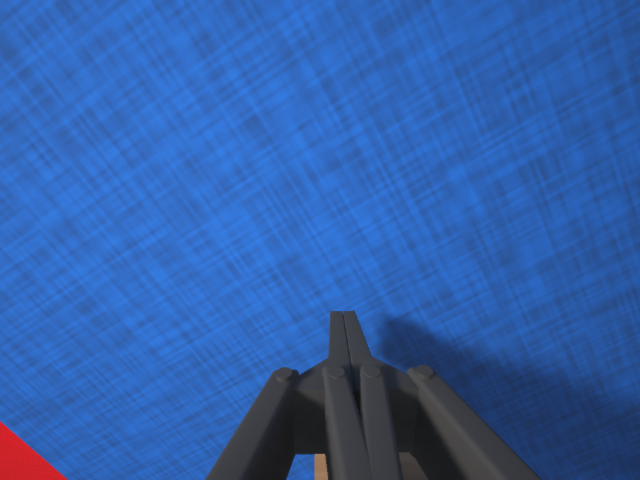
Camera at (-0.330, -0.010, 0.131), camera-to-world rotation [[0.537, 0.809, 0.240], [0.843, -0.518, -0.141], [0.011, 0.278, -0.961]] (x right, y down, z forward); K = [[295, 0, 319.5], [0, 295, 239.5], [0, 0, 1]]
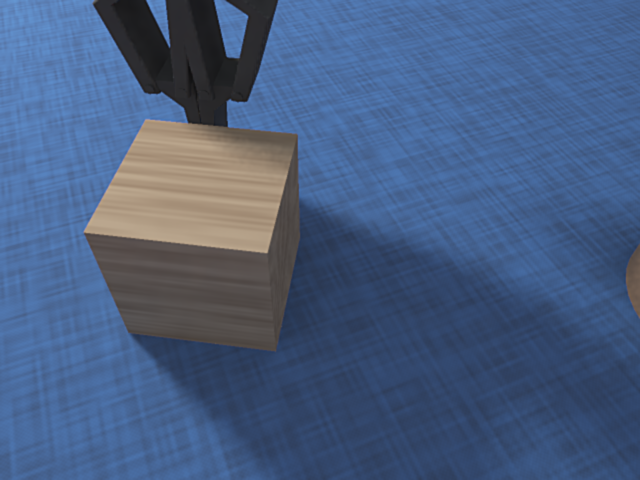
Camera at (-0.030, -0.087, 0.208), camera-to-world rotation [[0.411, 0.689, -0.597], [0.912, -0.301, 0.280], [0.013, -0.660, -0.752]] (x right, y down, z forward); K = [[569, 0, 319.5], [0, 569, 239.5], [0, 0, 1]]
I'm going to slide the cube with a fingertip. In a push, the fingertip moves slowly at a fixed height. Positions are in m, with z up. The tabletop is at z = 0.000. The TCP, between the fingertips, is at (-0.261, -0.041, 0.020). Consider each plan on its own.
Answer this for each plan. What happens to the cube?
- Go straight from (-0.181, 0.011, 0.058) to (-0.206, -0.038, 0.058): It slides, and turns counterclockwise by about 15° (seen from above).
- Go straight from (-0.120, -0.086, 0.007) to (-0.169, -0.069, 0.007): It slides along with almost no turn.
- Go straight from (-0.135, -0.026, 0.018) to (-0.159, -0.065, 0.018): It slides, and turns clockwise by about 35° (seen from above).
